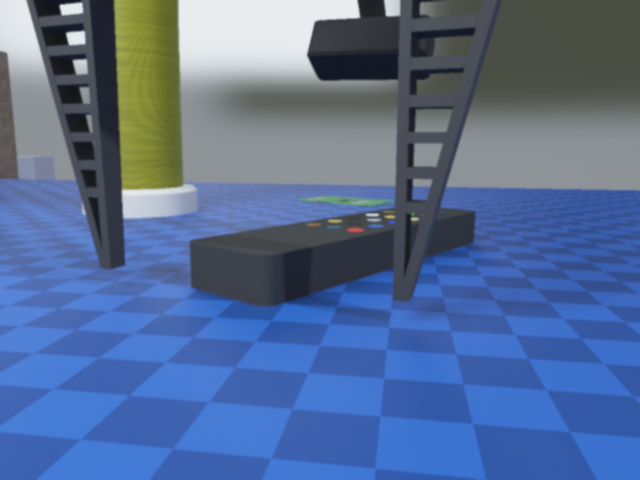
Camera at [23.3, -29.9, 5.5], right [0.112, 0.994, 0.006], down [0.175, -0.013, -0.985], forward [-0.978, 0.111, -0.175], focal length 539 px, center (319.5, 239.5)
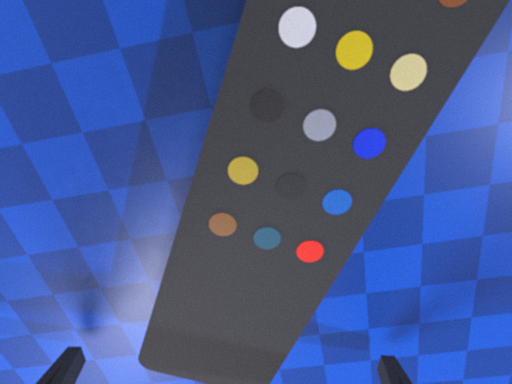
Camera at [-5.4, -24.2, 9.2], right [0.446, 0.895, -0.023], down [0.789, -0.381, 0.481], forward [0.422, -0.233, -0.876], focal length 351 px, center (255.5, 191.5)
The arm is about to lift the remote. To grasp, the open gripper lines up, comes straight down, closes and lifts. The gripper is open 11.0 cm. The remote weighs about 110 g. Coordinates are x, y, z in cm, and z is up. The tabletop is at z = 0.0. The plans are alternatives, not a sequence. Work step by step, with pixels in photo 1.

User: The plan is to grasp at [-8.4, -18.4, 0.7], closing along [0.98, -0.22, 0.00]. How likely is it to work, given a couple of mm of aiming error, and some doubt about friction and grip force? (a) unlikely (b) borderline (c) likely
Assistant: Open fingertips: [461, 240] and [437, 213]
Their height above the table: 0.7 cm
Way in: clear.
The fingers overlap it by 1.1 cm from their tips.
They only catch its edge, so the first finger pushes it aside.
Answer: a

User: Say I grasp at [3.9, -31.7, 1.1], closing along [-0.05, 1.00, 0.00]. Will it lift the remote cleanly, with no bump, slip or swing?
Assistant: Open fingertips: [48, 273] and [359, 264]
Their height above the table: 1.1 cm
Way in: clear.
The fingers overlap it by 0.7 cm from their tips.
They meet a corner or a slope.
That's too steep for friction to hold.
Answer: No

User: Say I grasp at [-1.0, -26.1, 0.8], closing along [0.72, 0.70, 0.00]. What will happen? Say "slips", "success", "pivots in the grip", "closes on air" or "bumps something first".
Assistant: Open fingertips: [258, 234] and [450, 264]
Their height above the table: 0.8 cm
Way in: clear.
The fingers overlap it by 1.0 cm from their tips.
Width at the pads: 4.4 cm
Once gripped, the pads press on it head-on.
Weight: about 110 g
Center of mass: [359, 241], 1.4 cm horizontally from the middle of where it's gripped
The pads can hold that.
Answer: success

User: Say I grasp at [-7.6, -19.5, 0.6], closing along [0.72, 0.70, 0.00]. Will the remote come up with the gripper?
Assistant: Open fingertips: [358, 220] and [526, 239]
Their height above the table: 0.6 cm
Way in: clear.
The fingers overlap it by 1.2 cm from their tips.
Width at the pads: 4.4 cm
Once gripped, the pads press on it head-on.
Weight: about 110 g
Center of mass: [359, 241], 7.9 cm horizontally from the middle of where it's gripped
The pads can hold that.
Answer: Yes.

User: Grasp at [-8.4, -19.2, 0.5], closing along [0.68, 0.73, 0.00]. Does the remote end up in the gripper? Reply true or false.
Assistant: Open fingertips: [358, 219] and [527, 236]
Their height above the table: 0.5 cm
Way in: clear.
The fingers overlap it by 1.3 cm from their tips.
They only catch its edge, so the first finger pushes it aside.
Answer: false
